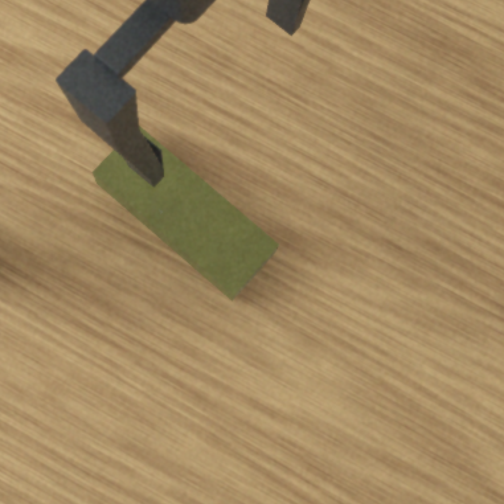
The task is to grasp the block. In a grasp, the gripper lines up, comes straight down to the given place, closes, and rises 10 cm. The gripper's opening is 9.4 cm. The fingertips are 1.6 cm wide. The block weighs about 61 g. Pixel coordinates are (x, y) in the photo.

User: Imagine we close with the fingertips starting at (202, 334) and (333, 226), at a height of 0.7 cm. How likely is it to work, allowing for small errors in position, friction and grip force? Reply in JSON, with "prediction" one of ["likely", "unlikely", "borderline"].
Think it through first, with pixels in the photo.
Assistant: Way in: clear.
The fingers overlap it by 1.1 cm from their tips.
They meet a corner or a slope.
That's too steep for friction to hold.
Answer: {"prediction": "unlikely"}
